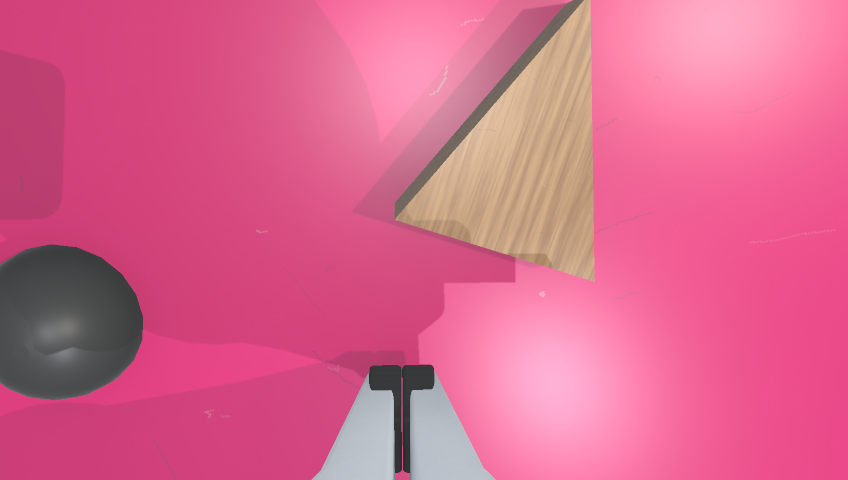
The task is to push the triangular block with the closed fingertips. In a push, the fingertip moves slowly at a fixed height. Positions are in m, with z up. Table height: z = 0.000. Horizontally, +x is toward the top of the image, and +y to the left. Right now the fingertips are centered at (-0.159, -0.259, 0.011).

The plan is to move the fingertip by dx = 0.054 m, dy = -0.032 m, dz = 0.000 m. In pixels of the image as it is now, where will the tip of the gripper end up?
(549, 157)

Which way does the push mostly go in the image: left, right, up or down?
up

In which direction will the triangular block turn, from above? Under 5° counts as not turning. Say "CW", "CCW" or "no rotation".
CCW
